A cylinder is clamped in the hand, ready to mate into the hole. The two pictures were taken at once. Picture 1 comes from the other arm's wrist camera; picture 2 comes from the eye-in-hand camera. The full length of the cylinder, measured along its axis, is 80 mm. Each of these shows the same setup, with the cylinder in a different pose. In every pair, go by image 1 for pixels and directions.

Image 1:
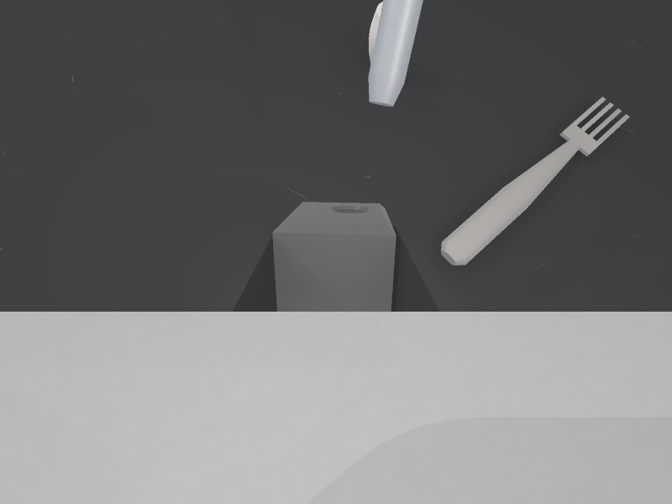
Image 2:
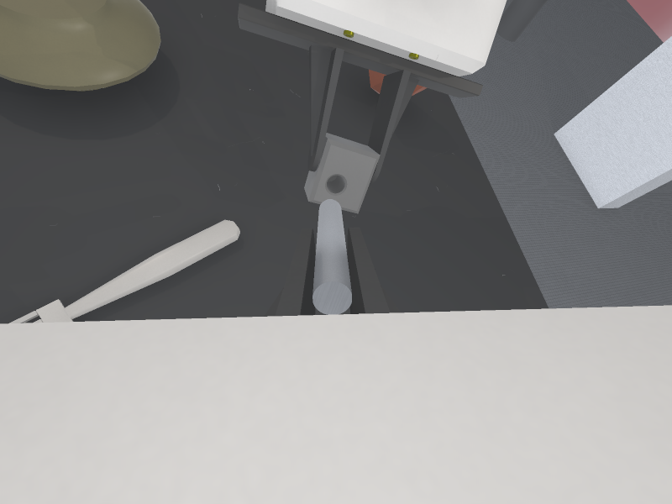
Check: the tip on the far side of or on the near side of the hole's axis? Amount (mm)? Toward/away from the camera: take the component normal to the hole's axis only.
Far side, 3 mm
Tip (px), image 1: (381, 103)
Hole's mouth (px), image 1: (350, 209)
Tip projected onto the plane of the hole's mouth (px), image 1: (376, 208)

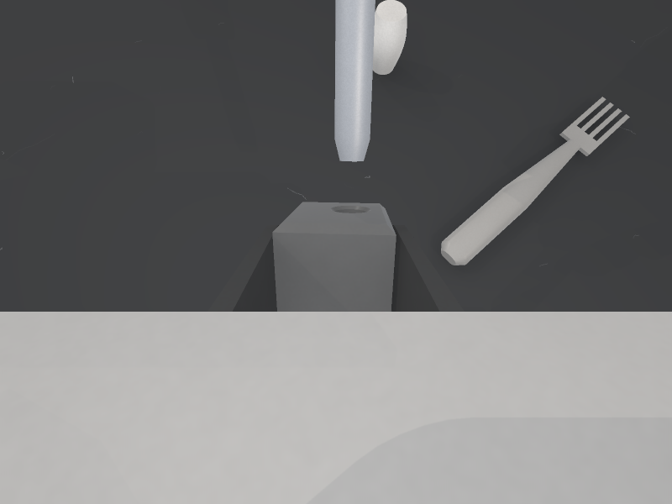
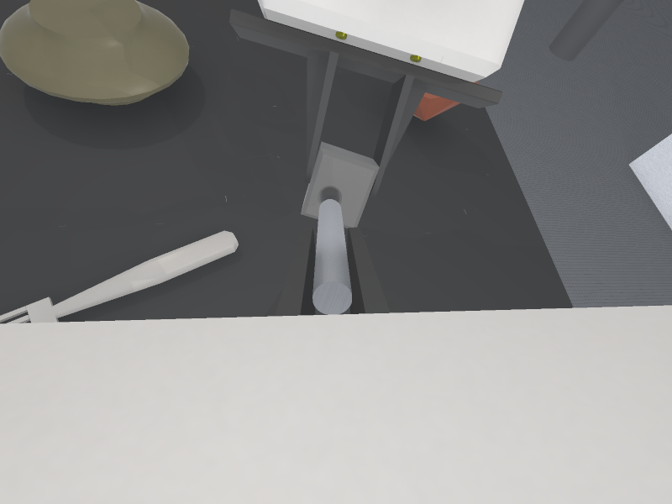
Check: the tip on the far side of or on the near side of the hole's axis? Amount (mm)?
0 mm
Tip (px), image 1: (351, 160)
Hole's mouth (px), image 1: (350, 209)
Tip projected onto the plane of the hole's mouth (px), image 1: (350, 209)

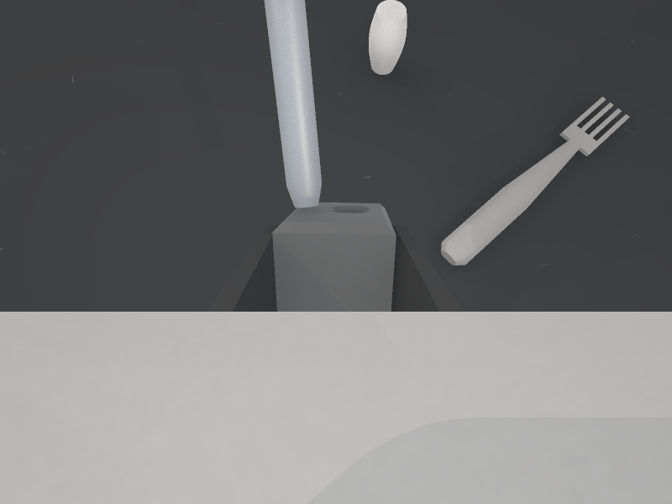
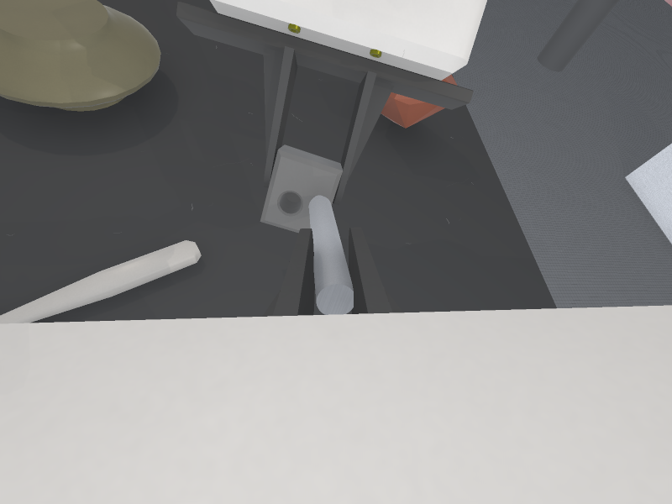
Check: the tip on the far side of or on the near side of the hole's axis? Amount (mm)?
Near side, 4 mm
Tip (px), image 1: (306, 205)
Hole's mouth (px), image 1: (350, 209)
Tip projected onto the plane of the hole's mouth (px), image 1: (306, 211)
